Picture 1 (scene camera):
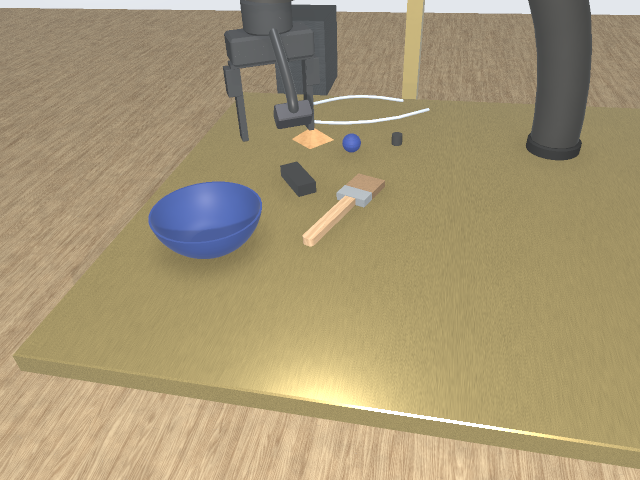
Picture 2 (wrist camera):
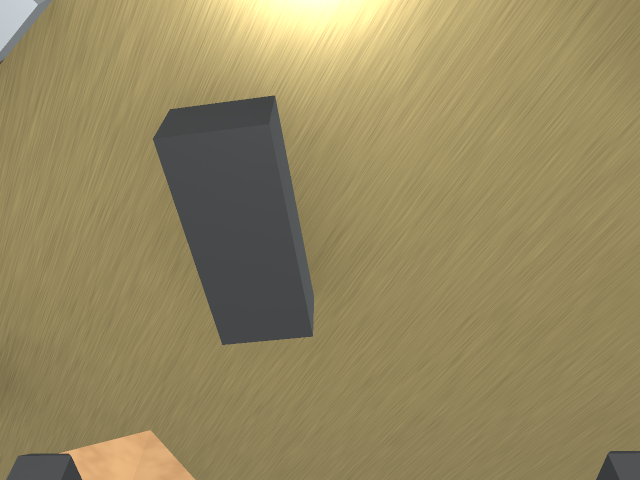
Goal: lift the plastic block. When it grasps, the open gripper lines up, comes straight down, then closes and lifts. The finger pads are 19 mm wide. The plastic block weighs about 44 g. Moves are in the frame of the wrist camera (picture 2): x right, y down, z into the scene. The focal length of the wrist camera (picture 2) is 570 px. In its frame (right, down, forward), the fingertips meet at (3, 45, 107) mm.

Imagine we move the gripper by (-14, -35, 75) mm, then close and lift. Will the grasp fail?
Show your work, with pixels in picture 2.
Open fingertips: (140, 273) and (435, 270)
Their height above the table: 16 mm
Way in: clear.
The fingers overlap it by 4 mm from their tips.
Width at the pads: 33 mm
Once gripped, the pads press on it head-on.
Weight: about 44 g
Center of mass: (246, 230), 12 mm horizontally from the middle of where it's gripped
The pads can hold that.
Answer: No.
